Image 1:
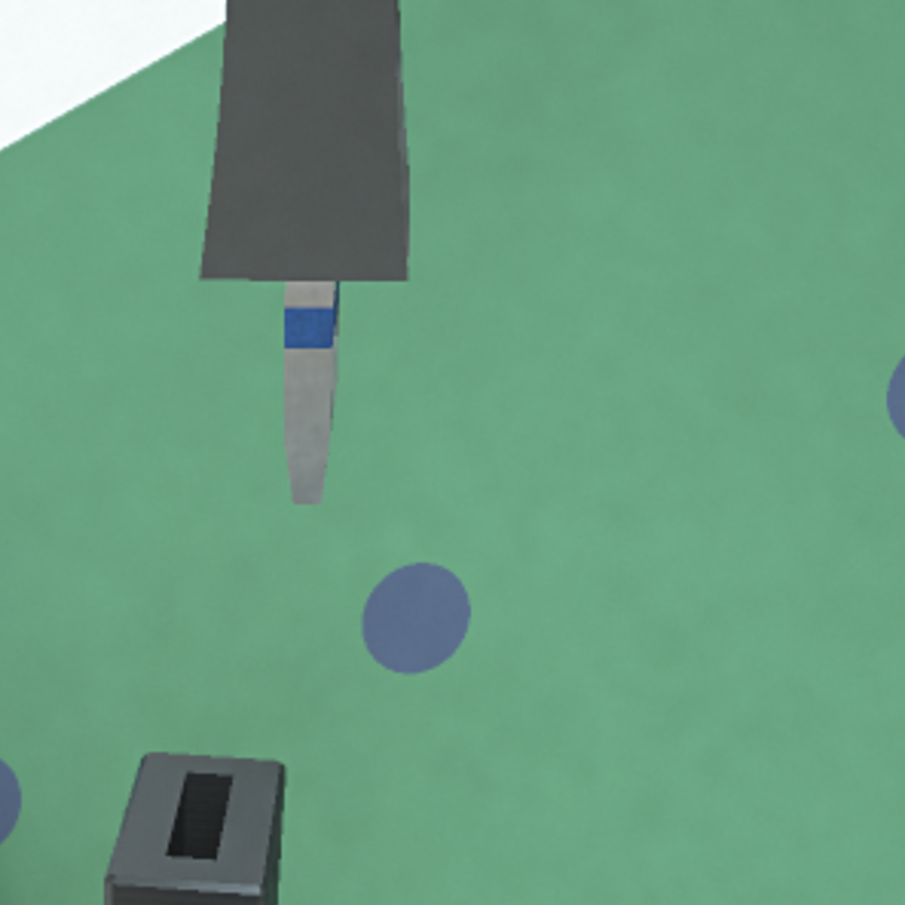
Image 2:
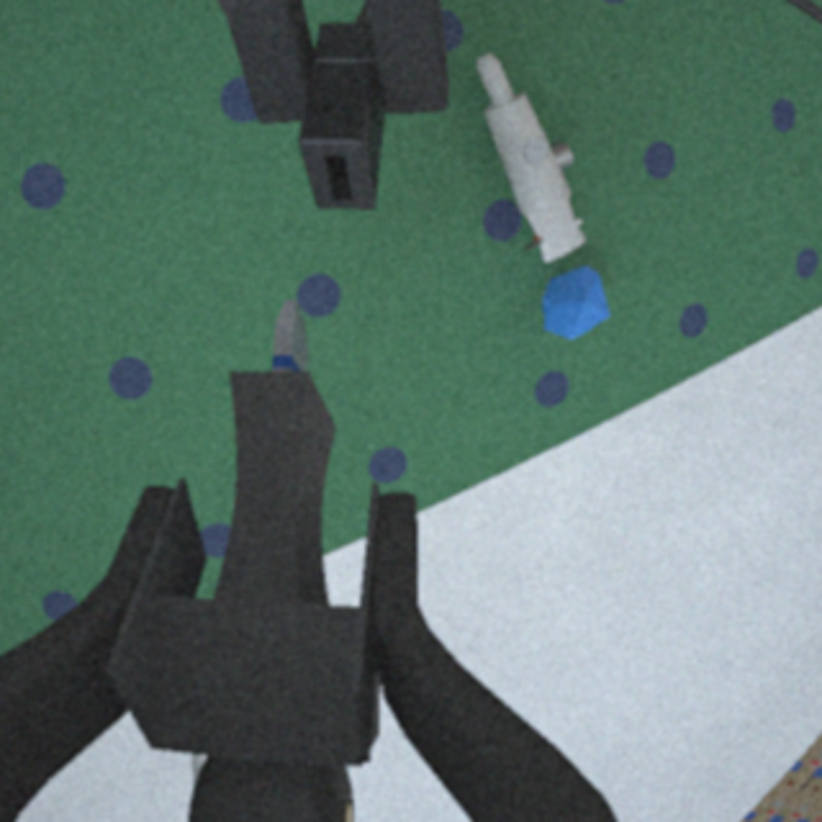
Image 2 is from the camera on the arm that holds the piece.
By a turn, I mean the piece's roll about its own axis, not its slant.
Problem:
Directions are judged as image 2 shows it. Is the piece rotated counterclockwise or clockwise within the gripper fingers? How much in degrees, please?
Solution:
0°
